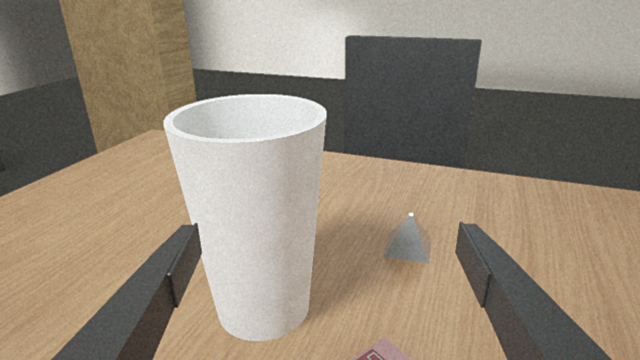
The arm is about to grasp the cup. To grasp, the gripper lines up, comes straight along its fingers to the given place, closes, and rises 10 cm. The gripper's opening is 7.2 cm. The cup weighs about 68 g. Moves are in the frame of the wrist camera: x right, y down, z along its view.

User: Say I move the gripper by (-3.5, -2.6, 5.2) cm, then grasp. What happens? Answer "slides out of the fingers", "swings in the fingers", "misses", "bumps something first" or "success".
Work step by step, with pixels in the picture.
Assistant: Open fingertips: (149, 156) and (328, 155)
Their height above the table: 10.0 cm
Way in: clear.
The fingers overlap it by 1.0 cm from their tips.
They meet a corner or a slope.
That's too steep for friction to hold.
Answer: slides out of the fingers

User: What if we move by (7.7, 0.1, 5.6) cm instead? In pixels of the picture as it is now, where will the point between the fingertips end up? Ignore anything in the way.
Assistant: (512, 221)

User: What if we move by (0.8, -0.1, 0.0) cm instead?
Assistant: (356, 233)

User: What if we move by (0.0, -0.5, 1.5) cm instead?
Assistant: (327, 213)

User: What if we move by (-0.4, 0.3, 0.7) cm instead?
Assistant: (312, 243)

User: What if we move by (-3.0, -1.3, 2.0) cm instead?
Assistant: (235, 190)

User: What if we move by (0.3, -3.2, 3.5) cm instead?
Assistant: (333, 134)

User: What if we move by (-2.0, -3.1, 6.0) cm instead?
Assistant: (277, 143)
